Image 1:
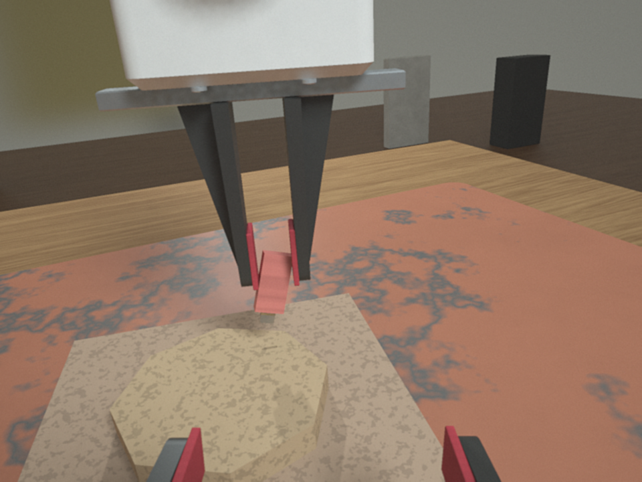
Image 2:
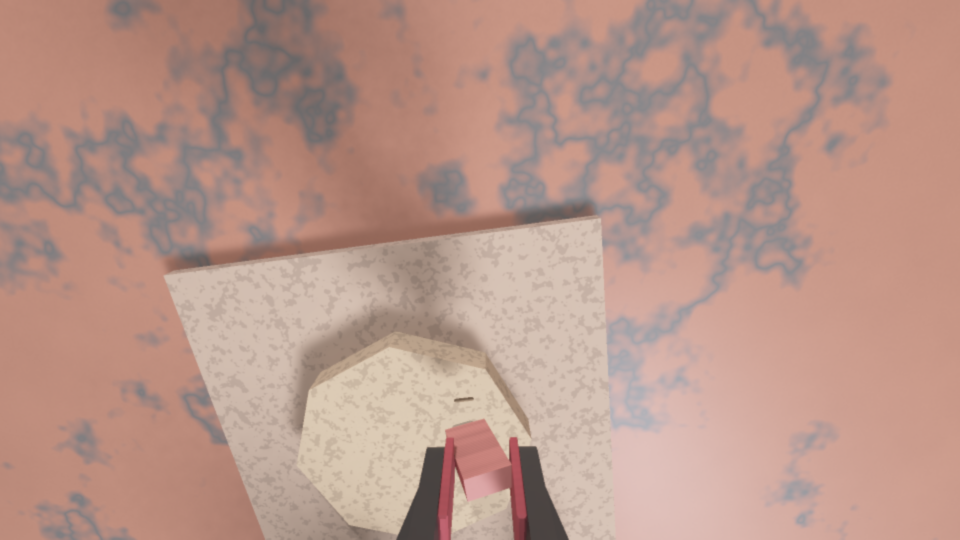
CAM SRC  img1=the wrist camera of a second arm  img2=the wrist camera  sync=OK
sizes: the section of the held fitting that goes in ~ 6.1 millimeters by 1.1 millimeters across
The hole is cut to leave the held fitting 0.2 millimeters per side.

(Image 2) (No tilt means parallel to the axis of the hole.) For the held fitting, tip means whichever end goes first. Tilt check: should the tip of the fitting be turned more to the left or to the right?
right

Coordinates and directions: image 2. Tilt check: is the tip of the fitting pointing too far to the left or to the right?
left

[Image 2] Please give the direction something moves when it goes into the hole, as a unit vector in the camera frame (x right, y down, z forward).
[0.00, -0.32, 0.95]

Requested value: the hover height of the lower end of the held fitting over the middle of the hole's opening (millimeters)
12

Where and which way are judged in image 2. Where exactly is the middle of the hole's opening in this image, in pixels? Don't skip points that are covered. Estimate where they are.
(463, 399)

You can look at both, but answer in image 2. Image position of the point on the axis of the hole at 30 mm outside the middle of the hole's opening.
(459, 470)

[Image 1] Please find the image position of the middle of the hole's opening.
(269, 347)

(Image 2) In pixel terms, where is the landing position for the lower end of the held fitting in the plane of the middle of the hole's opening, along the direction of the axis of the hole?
(463, 399)

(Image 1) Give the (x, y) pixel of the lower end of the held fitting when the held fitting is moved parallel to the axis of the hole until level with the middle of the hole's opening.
(269, 347)

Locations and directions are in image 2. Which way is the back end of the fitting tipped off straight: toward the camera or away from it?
The back end is tipped toward the camera.

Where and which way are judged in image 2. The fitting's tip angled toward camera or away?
away

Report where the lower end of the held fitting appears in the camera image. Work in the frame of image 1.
(266, 322)

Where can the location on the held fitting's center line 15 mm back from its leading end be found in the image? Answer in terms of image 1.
(272, 287)

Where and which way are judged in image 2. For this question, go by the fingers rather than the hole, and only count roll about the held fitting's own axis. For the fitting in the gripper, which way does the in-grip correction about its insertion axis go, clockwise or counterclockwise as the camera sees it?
clockwise

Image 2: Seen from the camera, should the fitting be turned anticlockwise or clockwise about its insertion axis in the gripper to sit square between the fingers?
Clockwise

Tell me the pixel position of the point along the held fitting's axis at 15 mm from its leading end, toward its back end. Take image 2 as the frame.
(474, 451)

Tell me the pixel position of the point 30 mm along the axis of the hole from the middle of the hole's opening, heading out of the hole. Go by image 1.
(261, 283)

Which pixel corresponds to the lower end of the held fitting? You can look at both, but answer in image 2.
(462, 424)
